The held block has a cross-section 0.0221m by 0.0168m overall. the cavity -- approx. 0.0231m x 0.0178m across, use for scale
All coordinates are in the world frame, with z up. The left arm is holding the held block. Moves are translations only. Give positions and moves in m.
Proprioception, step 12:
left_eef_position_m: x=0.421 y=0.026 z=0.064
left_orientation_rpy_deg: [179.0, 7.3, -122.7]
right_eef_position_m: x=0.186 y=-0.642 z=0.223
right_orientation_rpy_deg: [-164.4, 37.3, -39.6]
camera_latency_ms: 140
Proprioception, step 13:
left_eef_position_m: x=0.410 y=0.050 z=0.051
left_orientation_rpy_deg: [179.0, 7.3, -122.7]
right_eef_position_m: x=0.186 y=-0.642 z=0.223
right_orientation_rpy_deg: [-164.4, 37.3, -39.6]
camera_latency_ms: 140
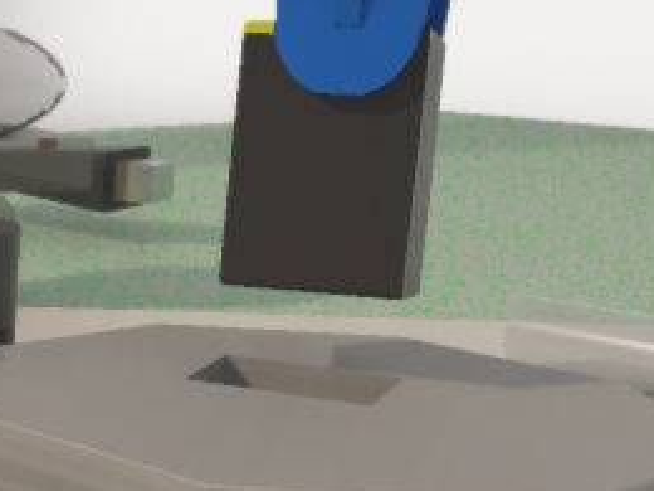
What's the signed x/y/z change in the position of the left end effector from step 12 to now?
x=-0.011 y=0.024 z=-0.013

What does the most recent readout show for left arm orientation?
[179.0, 7.3, -122.7]

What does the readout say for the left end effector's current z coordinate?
0.051
